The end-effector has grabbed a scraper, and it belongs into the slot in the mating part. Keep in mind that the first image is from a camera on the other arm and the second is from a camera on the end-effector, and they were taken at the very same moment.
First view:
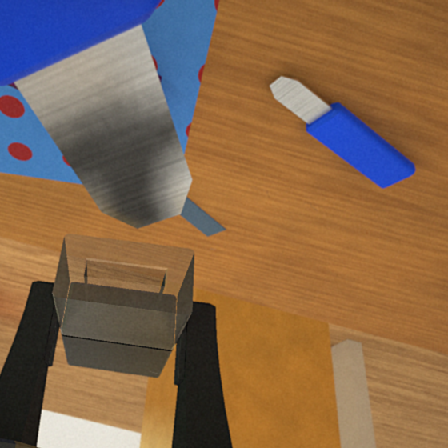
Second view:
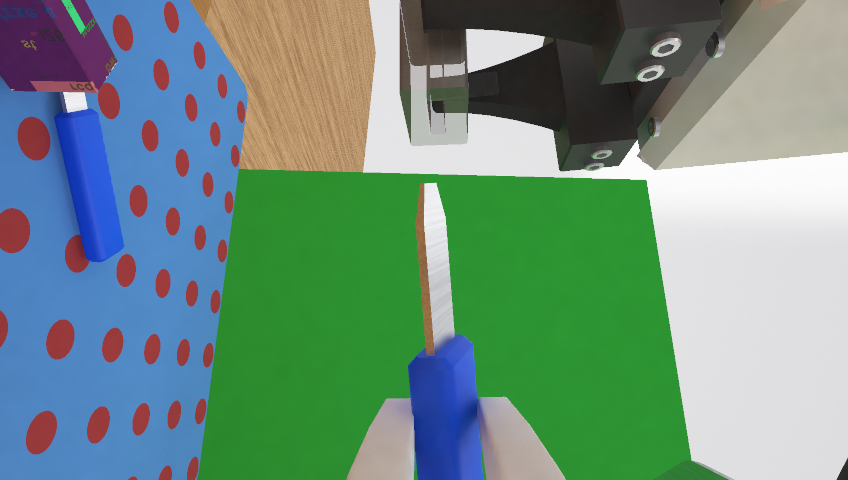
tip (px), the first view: (158, 219)
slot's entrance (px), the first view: (125, 272)
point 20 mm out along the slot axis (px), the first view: (132, 215)
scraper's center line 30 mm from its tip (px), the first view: (88, 78)
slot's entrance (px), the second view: (436, 119)
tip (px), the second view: (428, 183)
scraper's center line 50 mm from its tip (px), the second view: (446, 409)
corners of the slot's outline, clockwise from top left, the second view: (426, 102), (442, 101), (445, 135), (431, 135)
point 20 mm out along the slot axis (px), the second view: (438, 202)
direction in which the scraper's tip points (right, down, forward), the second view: [-0.08, -0.99, -0.11]
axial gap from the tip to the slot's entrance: 17.0 mm
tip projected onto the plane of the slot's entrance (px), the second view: (427, 110)
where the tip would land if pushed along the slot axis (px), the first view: (147, 266)
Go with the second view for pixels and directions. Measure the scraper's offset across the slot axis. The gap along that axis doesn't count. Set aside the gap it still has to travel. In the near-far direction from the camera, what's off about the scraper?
It's too near the camera.
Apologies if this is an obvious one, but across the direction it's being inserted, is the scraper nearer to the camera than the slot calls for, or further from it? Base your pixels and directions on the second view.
nearer
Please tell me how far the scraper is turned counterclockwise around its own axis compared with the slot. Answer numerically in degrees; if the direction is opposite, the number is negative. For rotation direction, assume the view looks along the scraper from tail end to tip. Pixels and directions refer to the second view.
+17
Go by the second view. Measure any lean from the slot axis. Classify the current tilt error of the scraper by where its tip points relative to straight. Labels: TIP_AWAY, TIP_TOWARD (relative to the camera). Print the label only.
TIP_TOWARD
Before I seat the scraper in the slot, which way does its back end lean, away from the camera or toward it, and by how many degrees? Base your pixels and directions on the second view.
Away from the camera, by 21 degrees.
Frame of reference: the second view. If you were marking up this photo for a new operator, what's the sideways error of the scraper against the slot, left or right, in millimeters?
Left, 2.0 mm
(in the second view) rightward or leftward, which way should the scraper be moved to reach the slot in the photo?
rightward
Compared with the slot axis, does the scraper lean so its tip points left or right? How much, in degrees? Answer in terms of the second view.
left, 4°
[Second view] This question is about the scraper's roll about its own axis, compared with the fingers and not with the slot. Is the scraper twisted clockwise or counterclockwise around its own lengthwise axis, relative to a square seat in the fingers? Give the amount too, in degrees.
counterclockwise, 20°
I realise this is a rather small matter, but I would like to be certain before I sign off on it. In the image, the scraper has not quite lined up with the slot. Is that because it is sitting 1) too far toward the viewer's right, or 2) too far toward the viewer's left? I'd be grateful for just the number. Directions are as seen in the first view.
1
